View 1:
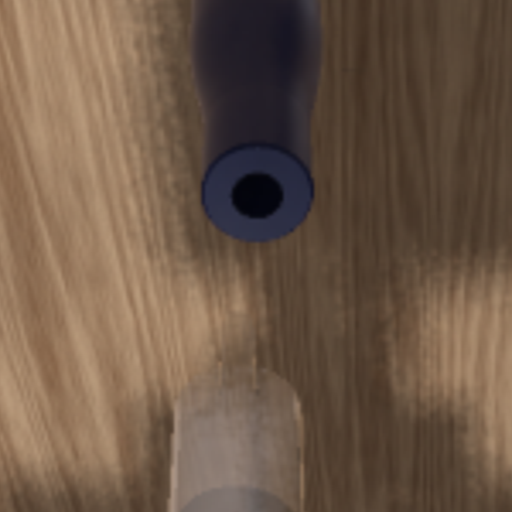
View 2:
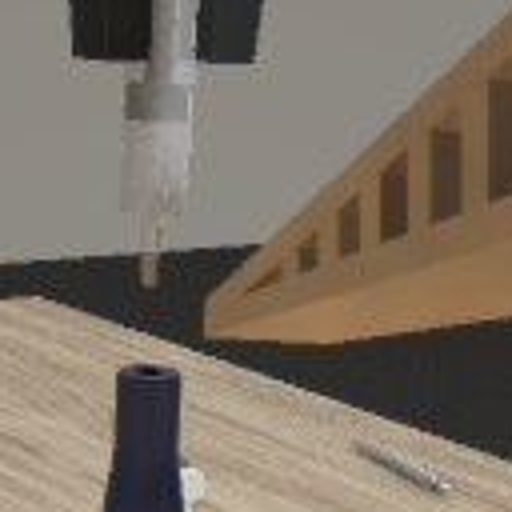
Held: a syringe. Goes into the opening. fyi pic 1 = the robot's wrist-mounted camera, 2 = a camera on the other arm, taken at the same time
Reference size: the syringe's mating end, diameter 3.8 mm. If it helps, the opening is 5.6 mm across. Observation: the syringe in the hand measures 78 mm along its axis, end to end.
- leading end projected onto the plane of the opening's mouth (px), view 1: (239, 236)
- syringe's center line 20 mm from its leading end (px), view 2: (153, 174)
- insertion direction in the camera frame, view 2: [-0.04, 0.94, 0.33]
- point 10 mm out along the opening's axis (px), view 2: (151, 318)
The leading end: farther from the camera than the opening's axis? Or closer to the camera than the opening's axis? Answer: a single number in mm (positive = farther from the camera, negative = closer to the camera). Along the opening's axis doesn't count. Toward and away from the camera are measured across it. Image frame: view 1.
+5.0
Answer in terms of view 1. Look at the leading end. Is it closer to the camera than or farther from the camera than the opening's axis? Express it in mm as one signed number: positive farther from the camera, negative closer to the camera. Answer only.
+5.0
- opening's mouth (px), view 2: (149, 371)
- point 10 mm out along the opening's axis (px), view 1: (257, 251)
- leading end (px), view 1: (238, 323)
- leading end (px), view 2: (148, 284)
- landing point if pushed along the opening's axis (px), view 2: (145, 364)
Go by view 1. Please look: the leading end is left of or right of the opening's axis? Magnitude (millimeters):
2.0 mm left
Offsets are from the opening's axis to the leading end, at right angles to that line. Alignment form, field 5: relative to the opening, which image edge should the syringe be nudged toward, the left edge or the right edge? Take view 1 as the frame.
Right edge
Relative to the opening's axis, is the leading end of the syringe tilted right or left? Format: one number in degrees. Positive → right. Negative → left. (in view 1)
0
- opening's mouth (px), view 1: (257, 195)
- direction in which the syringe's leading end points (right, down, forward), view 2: [-0.05, 0.94, 0.33]
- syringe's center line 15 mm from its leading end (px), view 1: (237, 421)
